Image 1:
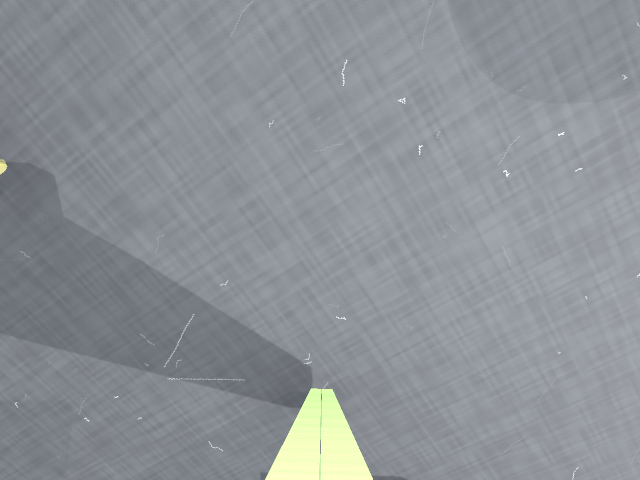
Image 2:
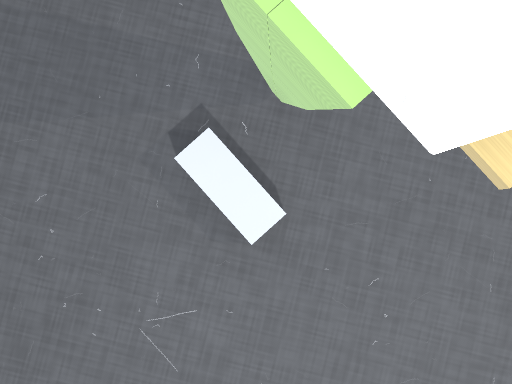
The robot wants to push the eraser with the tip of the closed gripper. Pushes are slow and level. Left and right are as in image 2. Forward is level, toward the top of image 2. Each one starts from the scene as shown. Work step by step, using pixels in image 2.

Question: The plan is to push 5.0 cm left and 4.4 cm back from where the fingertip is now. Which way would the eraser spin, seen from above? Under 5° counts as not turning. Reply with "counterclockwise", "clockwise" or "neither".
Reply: Center of mass: [230, 186]
Path: [290, 85] to [183, 180]
Looking along the push, its line passes 1.7 cm right of the center of mass.
Pushing on the right turns it counterclockwise.
Answer: counterclockwise

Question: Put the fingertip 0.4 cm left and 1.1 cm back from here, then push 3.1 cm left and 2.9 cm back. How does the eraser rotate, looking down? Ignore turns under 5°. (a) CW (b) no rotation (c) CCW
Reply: Center of mass: [230, 186]
Path: [282, 107] to [214, 169]
Looking along the push, its line passes 1.1 cm right of the center of mass.
Pushing on the right turns it counterclockwise.
Answer: c

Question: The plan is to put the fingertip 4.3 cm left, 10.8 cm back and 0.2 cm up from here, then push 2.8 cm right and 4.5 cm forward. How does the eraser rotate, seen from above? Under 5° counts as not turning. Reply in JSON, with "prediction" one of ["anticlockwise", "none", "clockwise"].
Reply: Center of mass: [230, 186]
Path: [195, 321] to [257, 222]
Looking along the push, its line passes 1.9 cm right of the center of mass.
Pushing on the right turns it counterclockwise.
Answer: {"prediction": "anticlockwise"}

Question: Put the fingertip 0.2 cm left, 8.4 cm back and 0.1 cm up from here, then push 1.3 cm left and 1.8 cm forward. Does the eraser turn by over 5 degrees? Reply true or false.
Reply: Center of mass: [230, 186]
Path: [286, 268] to [259, 228]
The line of the push goes through the center of mass.
That leaves almost no lever to turn it.
Answer: false

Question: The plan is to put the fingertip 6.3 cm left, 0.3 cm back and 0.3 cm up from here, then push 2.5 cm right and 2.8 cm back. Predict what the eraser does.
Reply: Center of mass: [230, 186]
Path: [153, 90] to [207, 150]
Looking along the push, its line passes 0.3 cm left of the center of mass.
That leaves almost no lever to turn it.
Answer: It slides along with almost no turn.
